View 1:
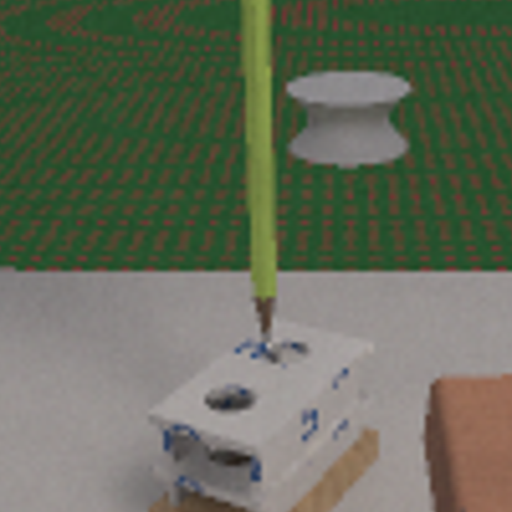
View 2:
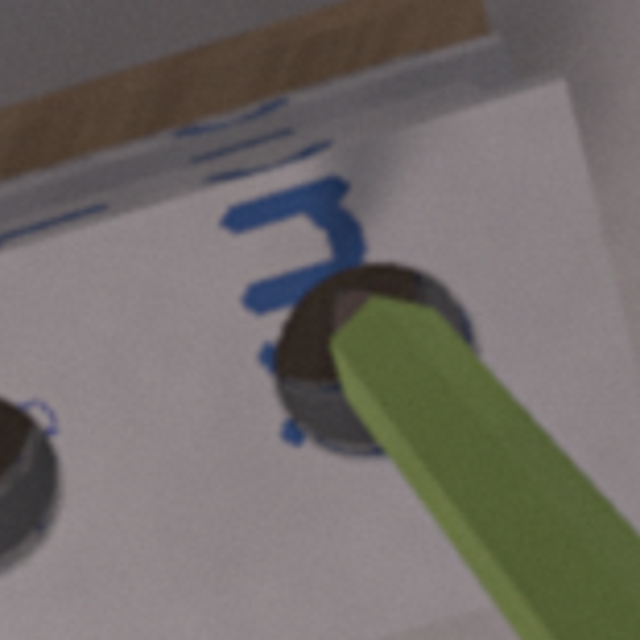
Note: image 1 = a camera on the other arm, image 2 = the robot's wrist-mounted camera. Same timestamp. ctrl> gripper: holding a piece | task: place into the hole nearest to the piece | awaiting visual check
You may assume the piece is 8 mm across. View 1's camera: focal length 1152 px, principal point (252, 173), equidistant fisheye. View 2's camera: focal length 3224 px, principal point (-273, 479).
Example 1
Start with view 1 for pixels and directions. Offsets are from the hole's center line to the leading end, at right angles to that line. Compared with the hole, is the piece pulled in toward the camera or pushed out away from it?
Pushed out
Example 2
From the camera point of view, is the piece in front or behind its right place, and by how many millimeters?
Behind, 2 mm
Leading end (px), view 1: (266, 343)
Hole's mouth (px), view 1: (285, 351)
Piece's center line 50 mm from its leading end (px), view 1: (261, 186)
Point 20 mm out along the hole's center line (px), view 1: (284, 291)
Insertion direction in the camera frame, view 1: [0.03, 0.94, 0.34]
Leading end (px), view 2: (342, 294)
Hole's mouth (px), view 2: (376, 361)
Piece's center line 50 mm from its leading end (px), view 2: (509, 500)
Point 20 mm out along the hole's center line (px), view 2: (435, 437)
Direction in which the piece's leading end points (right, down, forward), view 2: [0.00, -0.28, 0.96]
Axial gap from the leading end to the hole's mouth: 2 mm
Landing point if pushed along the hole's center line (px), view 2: (337, 288)
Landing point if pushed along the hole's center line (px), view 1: (266, 349)
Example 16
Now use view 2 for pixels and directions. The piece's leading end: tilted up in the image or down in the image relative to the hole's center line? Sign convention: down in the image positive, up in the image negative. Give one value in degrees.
0
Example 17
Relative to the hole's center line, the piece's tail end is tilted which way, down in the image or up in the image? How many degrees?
0°
